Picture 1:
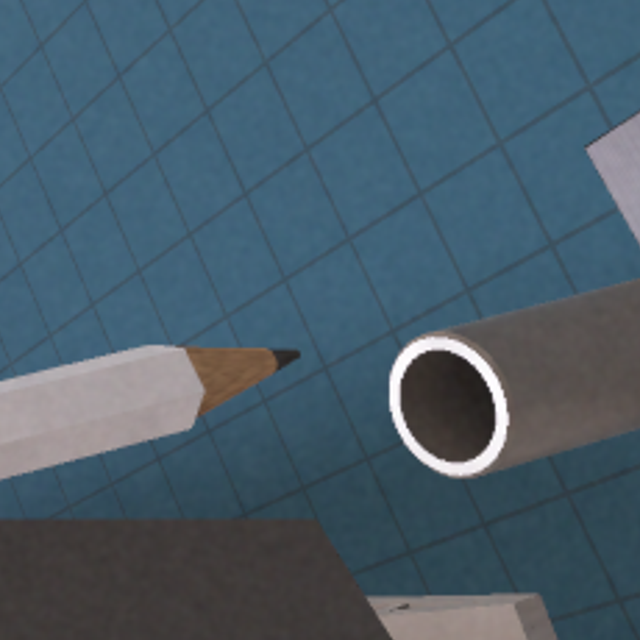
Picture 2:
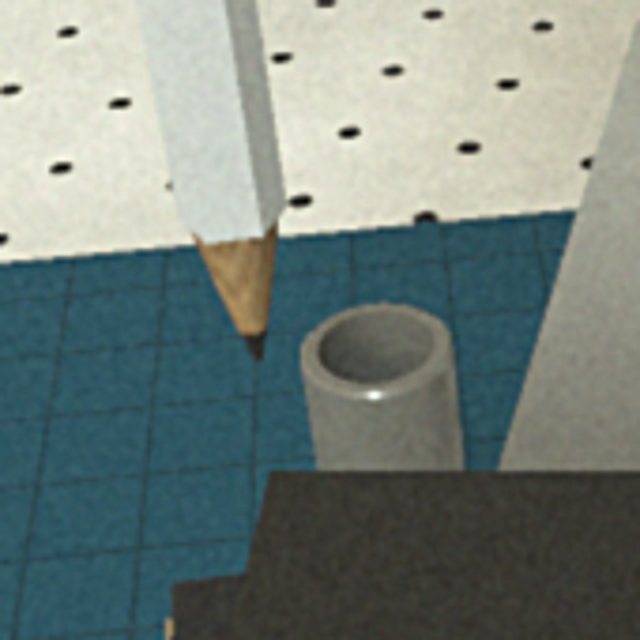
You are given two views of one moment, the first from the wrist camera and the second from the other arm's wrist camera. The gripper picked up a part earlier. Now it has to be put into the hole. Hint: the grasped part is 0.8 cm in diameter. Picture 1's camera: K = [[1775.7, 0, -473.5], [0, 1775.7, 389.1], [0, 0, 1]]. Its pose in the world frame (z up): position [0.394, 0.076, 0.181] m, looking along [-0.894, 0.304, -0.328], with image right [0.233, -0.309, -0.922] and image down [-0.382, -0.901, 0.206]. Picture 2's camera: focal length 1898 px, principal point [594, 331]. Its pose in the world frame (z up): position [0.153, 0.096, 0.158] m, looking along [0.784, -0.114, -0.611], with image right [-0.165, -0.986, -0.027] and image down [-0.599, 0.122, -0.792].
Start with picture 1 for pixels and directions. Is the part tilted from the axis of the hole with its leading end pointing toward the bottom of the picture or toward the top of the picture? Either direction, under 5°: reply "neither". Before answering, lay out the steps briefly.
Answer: Leading end at [296, 354]
30 mm back along its center line: [11, 426]
If it were straight, that would be at [11, 426]
The difference has a component of 0.0 px toward the top of the picture
At about 12.24 px/mm, that's 0.0 / 12.24 = 0.0 mm
Its tail end leans asin(0.0 / 30) = 0° that way
Answer: neither
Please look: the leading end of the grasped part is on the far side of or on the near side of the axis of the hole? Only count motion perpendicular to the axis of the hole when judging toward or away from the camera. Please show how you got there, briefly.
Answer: Picture 1: leading end at [296, 354], hole at [446, 406]
Picture 2: leading end at [258, 359], hole at [376, 346]
Let g be the gap along the axis, d the offset away from picture 1's camera, and s the offset downward in picture 1
s ≈ -7.5 mm
In picture 1 it looks 9.7 mm out along the axis: 0.7 g + 0.71 d + 0.02 s = 9.7
In picture 2 it looks 0.1 mm out along the axis: 0.79 g - 0.6 d - 0.12 s = 0.1
Solving: g = 5.4 mm, d = 8.5 mm
Answer: Far side
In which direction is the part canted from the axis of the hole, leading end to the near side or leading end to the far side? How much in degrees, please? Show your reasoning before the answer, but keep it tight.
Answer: Leading end at [296, 354]
30 mm back along its center line: [11, 426]
If it were straight, that would be at [11, 426]
The difference has a component of 0.0 px to the far side
At about 6.98 px/mm, that's 0.0 / 6.98 = 0.0 mm
Its tail end leans asin(0.0 / 30) = 0° that way
Answer: 0°
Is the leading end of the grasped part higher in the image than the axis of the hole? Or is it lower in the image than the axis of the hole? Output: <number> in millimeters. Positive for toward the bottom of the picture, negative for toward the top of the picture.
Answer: -7.5
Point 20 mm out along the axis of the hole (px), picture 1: [257, 458]
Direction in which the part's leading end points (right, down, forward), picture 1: [0.92, -0.21, 0.33]
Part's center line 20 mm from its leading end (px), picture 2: [220, 139]
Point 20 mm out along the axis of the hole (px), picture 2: [350, 140]
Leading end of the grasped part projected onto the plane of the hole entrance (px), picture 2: [267, 412]
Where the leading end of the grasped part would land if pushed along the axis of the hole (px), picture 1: [344, 341]
